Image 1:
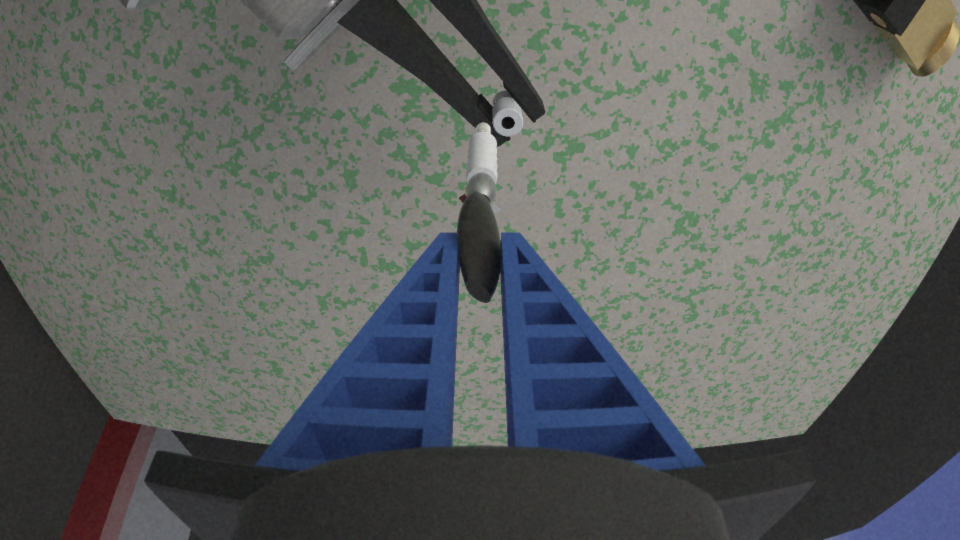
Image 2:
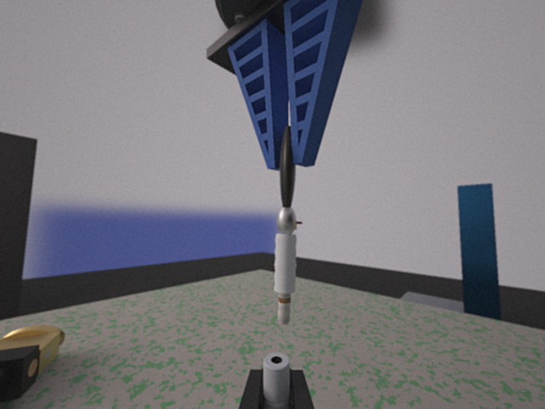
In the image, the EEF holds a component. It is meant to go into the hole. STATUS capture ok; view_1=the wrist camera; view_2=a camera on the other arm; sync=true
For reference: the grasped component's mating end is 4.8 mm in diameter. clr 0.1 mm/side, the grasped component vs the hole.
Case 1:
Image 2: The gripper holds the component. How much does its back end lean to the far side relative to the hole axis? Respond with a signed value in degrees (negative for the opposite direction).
1.5

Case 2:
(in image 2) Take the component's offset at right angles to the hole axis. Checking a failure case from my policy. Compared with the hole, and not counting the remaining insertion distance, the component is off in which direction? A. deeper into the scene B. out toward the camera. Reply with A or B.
B

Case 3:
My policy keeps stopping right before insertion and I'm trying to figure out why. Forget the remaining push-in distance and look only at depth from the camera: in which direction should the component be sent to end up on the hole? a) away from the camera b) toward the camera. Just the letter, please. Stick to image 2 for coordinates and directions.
a

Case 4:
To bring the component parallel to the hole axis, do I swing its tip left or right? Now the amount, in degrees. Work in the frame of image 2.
Right, 1.4 degrees
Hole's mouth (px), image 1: (508, 122)
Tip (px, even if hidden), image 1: (483, 127)
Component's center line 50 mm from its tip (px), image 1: (480, 212)
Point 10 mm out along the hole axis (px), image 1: (509, 133)
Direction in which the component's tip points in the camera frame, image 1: [0.02, -0.65, 0.76]
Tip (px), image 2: (284, 322)
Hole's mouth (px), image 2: (276, 359)
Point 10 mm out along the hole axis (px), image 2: (276, 336)
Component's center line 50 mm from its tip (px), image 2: (287, 196)
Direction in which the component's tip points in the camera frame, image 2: [-0.03, 1.00, -0.06]
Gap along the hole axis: 21.2 mm
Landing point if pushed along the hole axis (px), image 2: (283, 377)
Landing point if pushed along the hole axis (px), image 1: (483, 106)

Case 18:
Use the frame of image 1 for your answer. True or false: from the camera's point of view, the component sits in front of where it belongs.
True

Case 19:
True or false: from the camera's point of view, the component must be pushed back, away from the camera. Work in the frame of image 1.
True

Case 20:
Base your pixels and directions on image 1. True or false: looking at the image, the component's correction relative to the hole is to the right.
True

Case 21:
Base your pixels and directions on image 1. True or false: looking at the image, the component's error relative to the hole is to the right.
False
